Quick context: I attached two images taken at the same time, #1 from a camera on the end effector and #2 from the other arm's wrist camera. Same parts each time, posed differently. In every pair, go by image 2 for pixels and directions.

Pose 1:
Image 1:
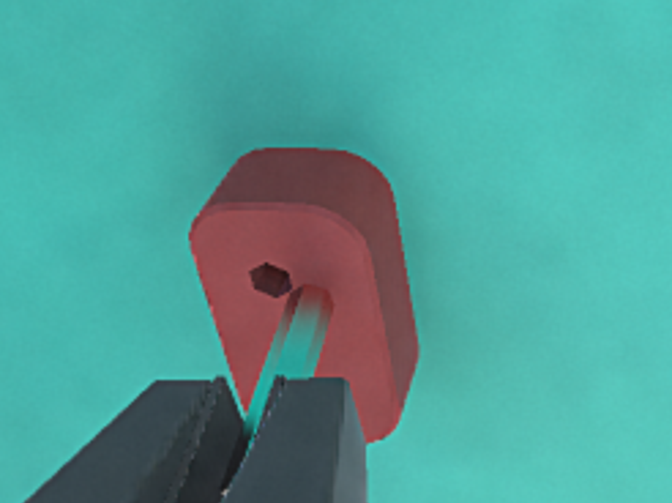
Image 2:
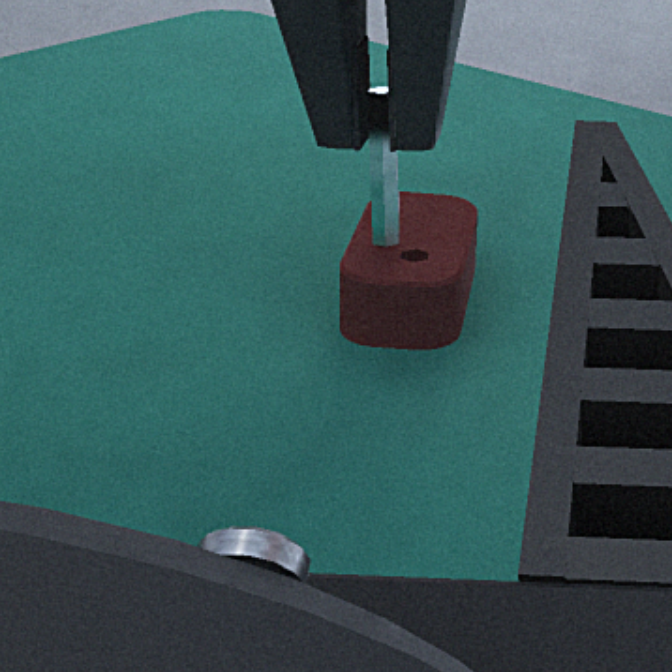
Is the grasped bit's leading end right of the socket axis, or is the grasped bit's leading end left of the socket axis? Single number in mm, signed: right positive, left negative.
-6

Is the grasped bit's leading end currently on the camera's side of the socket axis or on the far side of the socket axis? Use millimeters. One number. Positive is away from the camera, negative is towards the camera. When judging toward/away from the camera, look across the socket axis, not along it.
3

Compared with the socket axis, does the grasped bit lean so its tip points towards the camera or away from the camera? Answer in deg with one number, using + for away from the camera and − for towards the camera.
-5

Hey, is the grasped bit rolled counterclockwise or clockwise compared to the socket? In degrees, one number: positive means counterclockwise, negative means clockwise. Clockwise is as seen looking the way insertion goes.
7
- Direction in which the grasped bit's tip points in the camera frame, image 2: [-0.03, 0.94, 0.33]

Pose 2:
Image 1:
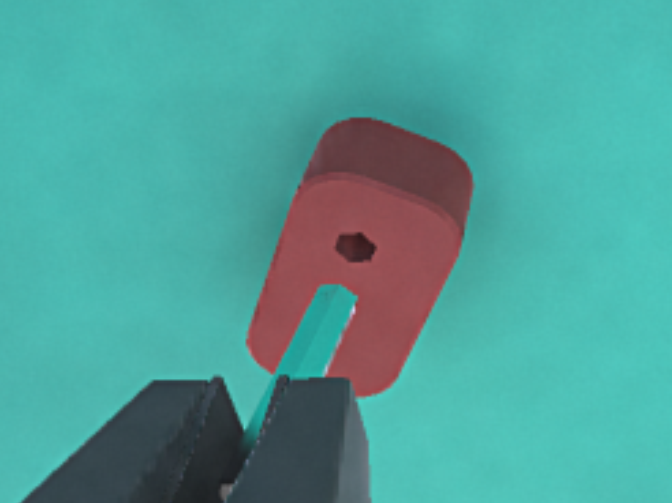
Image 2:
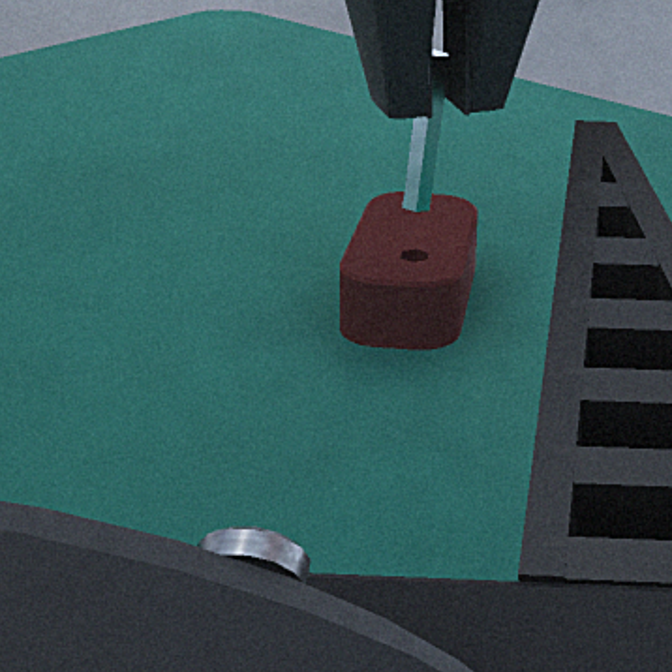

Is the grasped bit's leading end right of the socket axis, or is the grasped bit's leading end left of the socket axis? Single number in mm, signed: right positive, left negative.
0

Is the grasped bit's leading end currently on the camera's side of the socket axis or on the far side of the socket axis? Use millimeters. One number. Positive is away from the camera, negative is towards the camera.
0

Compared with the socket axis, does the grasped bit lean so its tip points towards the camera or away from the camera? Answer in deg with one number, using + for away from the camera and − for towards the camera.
-4

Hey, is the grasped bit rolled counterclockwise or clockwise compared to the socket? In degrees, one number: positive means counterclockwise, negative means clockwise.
7
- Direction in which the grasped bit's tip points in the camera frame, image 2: [-0.18, 0.93, 0.33]

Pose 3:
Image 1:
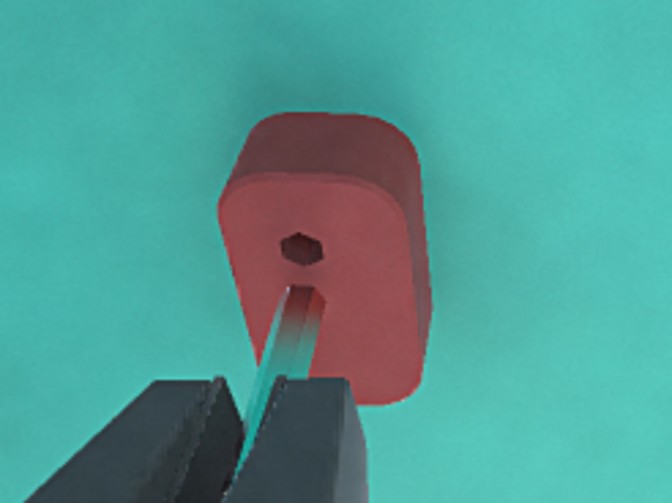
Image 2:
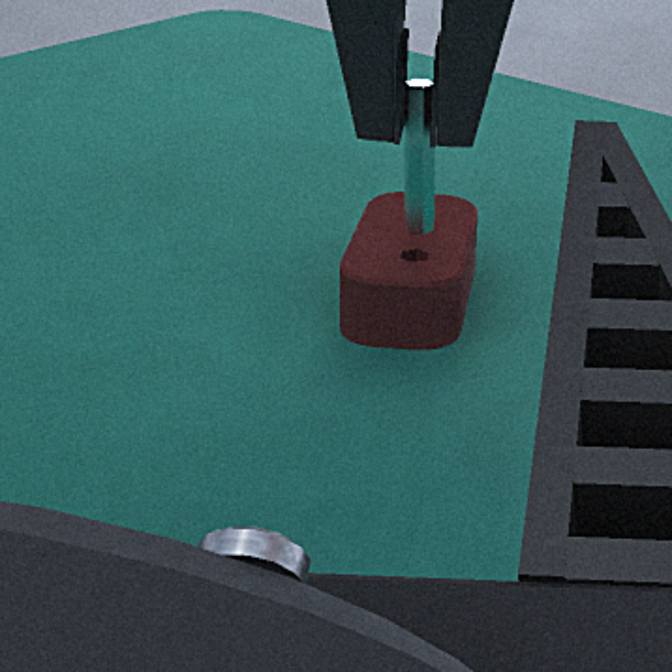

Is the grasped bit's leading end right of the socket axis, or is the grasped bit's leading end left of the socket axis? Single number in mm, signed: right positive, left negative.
1

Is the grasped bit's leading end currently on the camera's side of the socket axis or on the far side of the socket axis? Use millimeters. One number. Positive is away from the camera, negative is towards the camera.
6

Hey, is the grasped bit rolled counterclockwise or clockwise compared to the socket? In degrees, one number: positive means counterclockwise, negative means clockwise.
24
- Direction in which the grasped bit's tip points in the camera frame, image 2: [-0.07, 0.91, 0.41]

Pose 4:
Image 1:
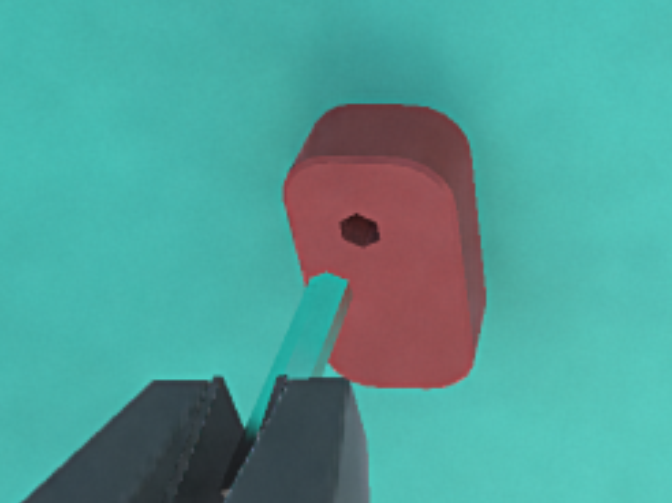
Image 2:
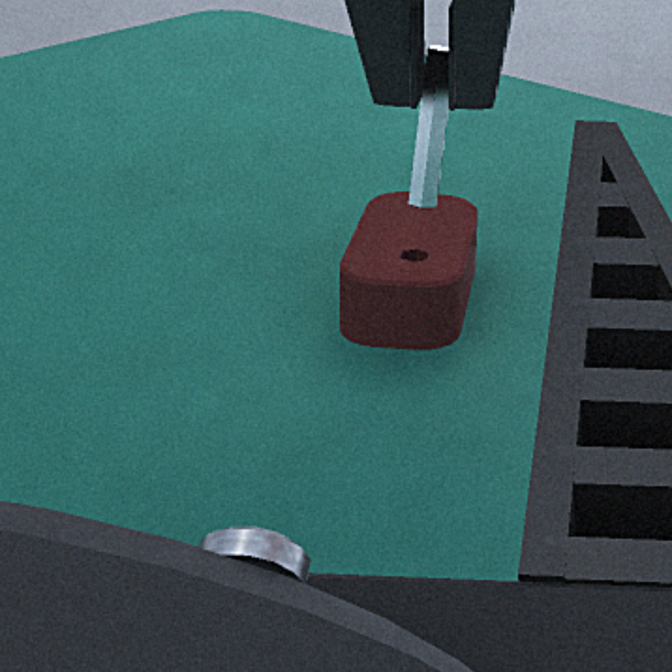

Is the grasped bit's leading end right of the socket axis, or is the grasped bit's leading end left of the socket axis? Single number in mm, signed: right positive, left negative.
1

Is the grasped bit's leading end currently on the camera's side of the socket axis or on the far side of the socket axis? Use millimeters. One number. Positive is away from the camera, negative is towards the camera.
1

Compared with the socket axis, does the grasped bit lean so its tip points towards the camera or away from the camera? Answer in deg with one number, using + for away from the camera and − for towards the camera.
-8

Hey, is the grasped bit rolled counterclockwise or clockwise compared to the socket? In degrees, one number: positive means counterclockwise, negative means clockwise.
0
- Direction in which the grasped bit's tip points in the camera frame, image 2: [-0.16, 0.95, 0.26]

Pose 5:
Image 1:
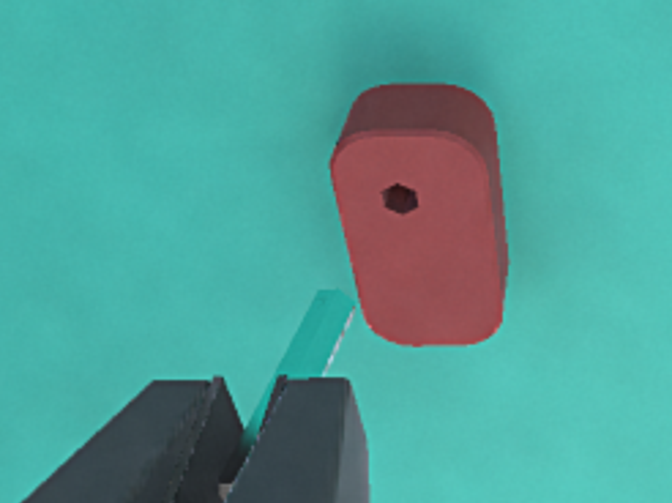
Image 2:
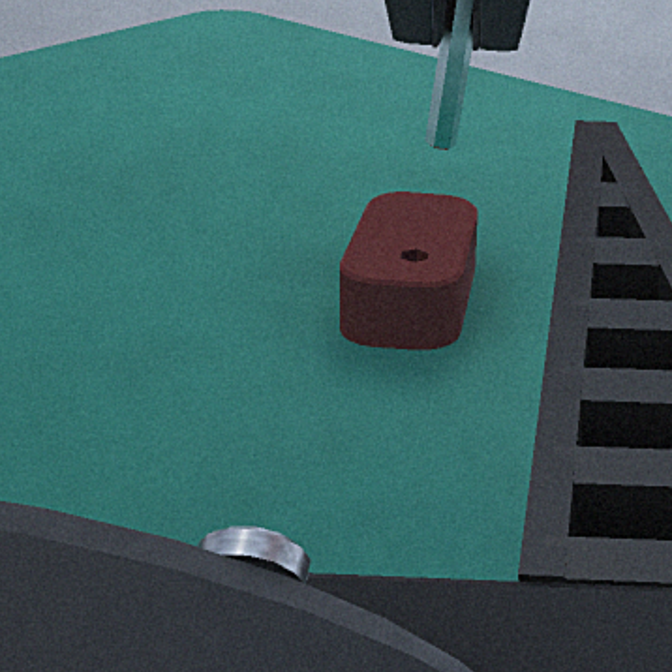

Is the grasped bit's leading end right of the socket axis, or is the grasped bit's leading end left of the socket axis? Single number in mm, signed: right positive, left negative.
5

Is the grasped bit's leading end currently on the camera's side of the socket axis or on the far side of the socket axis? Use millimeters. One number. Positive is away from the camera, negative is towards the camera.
-1

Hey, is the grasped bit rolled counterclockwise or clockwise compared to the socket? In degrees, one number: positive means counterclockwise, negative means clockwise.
-19
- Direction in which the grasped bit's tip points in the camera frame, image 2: [-0.21, 0.90, 0.39]

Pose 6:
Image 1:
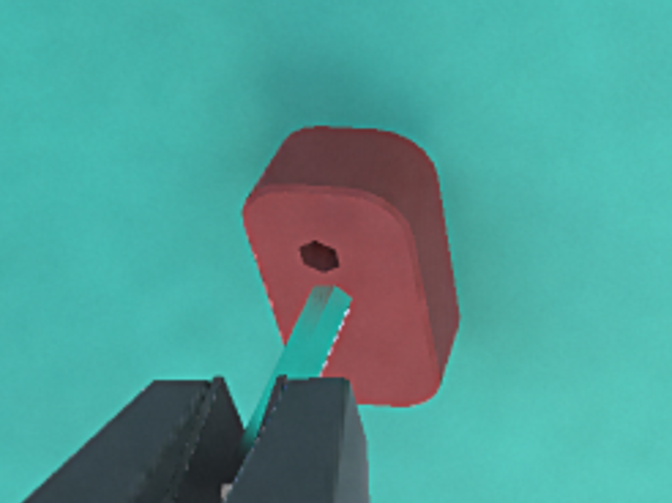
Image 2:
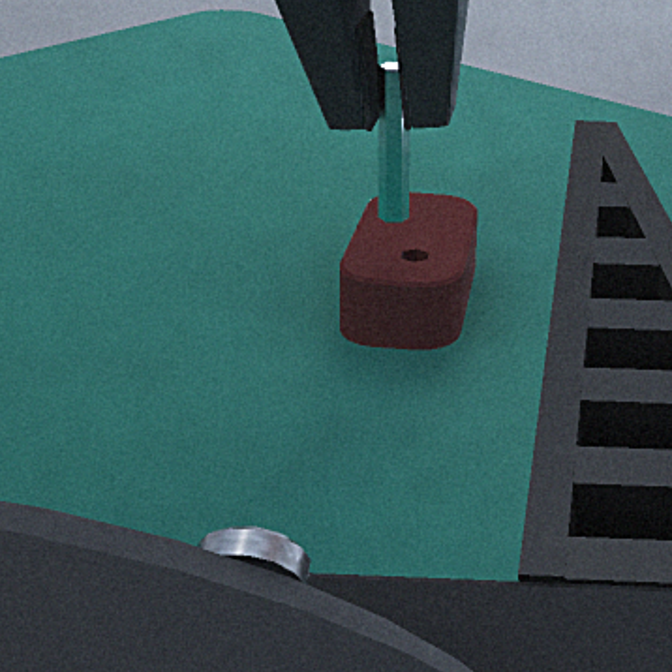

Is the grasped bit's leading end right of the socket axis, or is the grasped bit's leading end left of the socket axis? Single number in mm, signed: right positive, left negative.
-4

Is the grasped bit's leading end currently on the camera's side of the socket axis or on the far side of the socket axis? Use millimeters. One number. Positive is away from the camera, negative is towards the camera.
1

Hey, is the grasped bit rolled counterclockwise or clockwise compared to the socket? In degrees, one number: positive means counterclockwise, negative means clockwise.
-22
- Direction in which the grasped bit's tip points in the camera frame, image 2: [-0.08, 0.91, 0.41]
